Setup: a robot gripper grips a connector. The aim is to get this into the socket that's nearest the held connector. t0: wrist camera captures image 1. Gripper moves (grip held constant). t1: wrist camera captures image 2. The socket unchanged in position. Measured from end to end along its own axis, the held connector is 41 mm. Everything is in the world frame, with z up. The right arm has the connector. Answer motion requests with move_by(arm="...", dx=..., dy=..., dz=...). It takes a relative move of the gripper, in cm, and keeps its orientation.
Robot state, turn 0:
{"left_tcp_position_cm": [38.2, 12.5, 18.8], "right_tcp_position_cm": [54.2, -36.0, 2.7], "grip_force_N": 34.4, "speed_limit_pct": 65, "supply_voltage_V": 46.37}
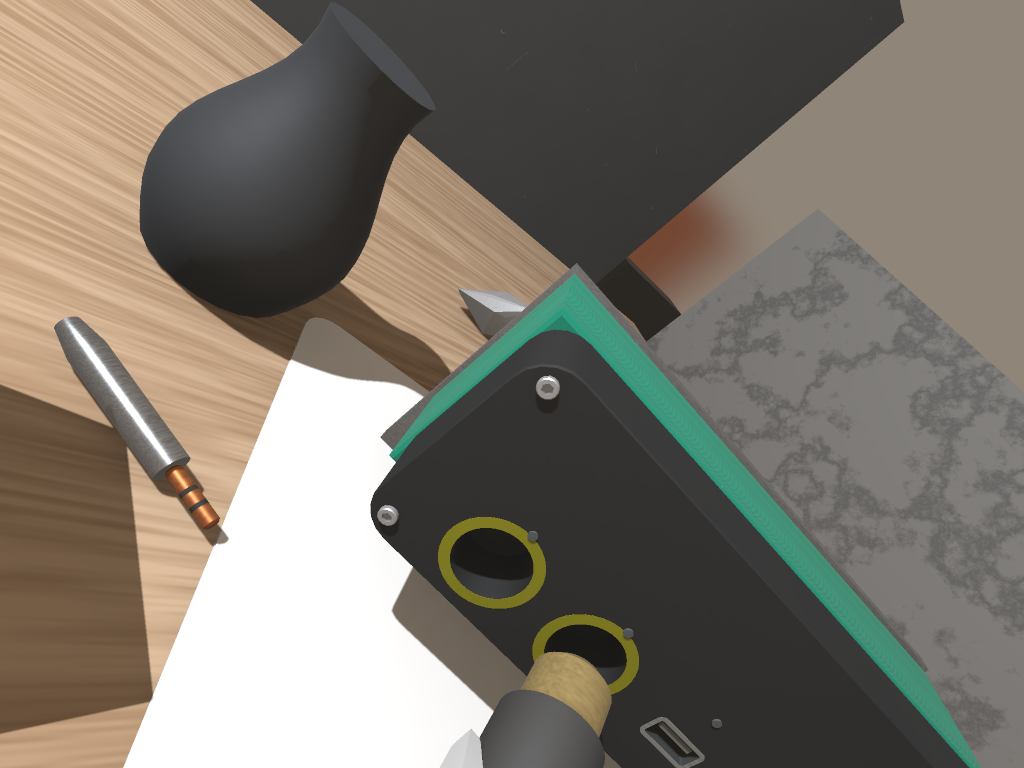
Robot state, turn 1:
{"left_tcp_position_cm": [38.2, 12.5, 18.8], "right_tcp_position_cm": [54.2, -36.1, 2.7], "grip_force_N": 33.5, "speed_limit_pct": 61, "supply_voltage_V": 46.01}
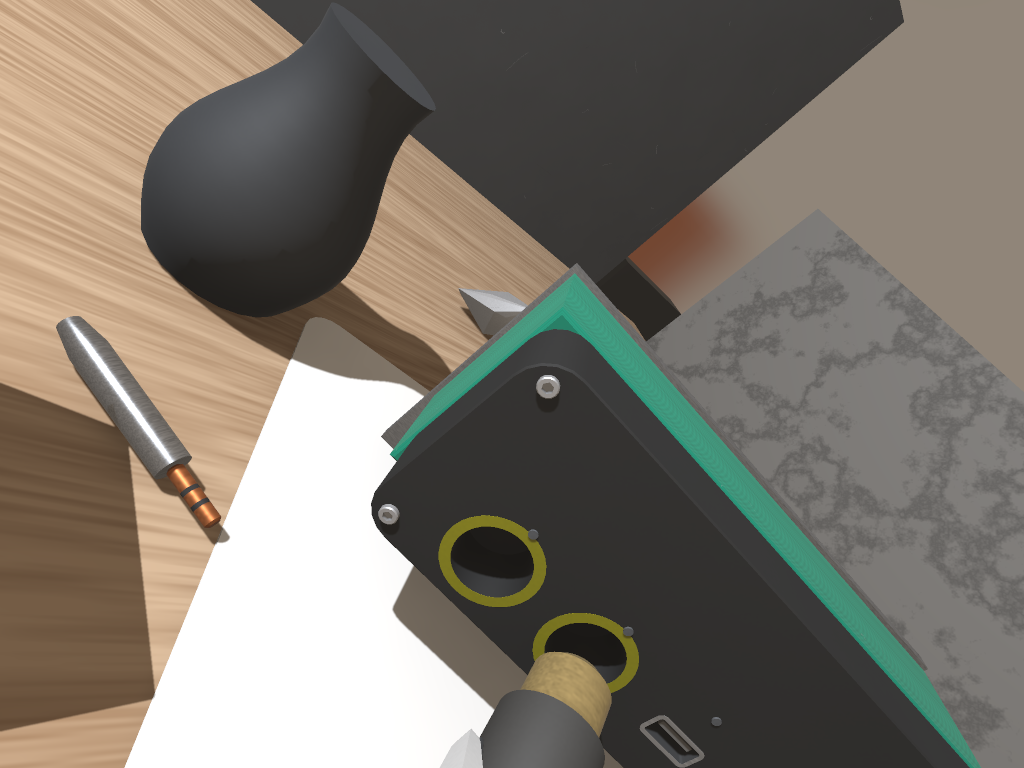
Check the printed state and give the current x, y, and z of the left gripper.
[38.2, 12.5, 18.8]

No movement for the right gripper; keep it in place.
move_by(arm="right", dx=0.0, dy=0.0, dz=0.0)

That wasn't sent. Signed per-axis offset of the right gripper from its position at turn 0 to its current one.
[0.0, -0.1, 0.0]
